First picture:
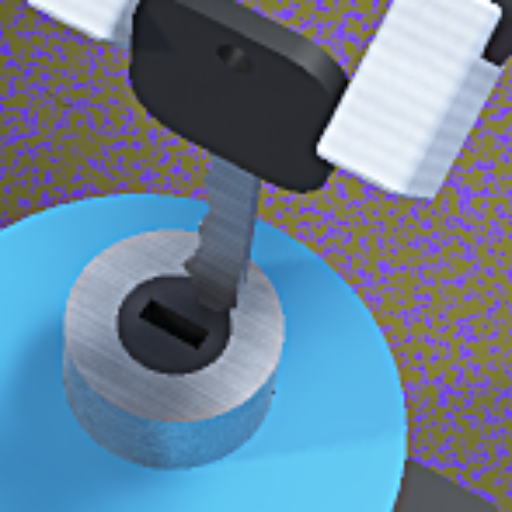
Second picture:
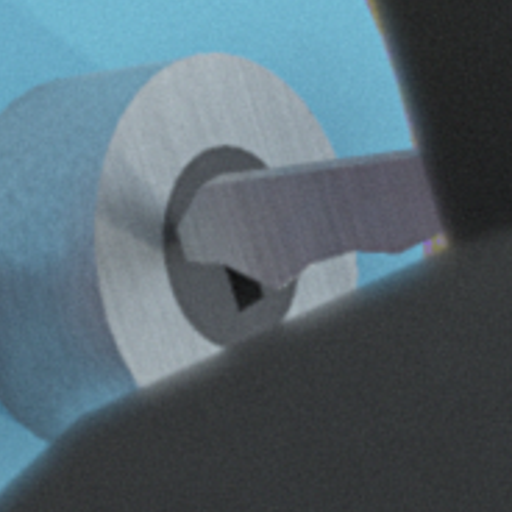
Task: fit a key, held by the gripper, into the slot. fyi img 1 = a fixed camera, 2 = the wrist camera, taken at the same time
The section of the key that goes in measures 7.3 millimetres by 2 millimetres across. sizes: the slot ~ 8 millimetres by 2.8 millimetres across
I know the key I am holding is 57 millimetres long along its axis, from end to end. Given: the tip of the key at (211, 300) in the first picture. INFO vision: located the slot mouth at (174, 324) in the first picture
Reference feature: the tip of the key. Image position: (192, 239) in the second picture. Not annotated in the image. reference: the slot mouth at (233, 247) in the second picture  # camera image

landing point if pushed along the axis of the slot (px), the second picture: (180, 240)
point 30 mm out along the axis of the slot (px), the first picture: (187, 190)
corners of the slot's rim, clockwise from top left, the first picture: (150, 298), (210, 331), (197, 349), (138, 316)
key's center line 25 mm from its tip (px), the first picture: (225, 188)
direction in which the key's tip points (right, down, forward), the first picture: [0.00, 0.49, 0.87]
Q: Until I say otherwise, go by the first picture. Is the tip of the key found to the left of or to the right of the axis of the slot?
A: right
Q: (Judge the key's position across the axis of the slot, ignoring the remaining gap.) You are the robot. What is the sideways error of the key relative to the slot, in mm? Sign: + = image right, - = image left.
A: +3.9 mm
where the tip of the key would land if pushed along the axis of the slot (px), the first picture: (210, 304)
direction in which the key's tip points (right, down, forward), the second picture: [-0.80, 0.14, 0.59]
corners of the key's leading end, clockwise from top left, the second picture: (177, 228), (196, 217), (207, 249), (187, 261)
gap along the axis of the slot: 0.10 cm
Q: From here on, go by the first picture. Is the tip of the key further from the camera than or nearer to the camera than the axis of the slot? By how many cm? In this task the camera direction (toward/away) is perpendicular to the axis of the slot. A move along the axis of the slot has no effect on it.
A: 0.32 cm further
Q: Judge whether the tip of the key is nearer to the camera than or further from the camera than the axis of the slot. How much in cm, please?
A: 0.32 cm further
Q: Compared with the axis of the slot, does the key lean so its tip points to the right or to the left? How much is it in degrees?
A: 0°
